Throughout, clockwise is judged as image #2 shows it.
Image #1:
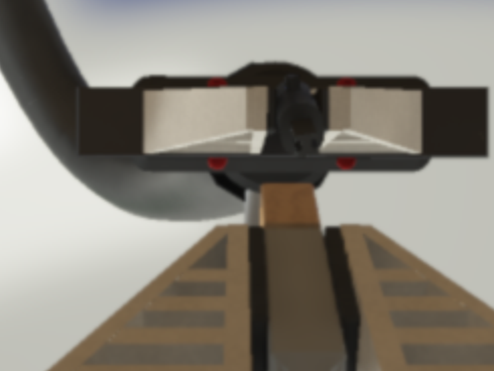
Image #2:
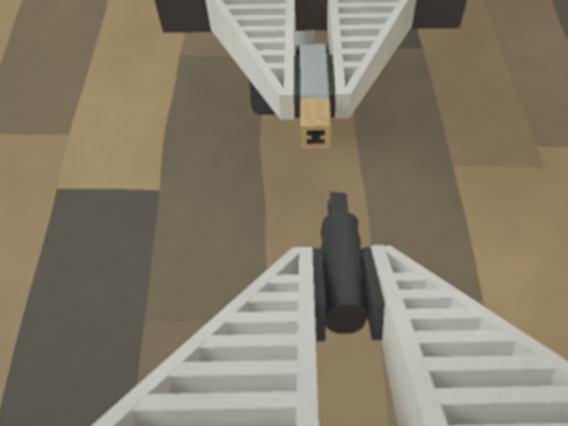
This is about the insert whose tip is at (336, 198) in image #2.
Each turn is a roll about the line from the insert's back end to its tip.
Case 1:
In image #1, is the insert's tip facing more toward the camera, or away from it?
toward
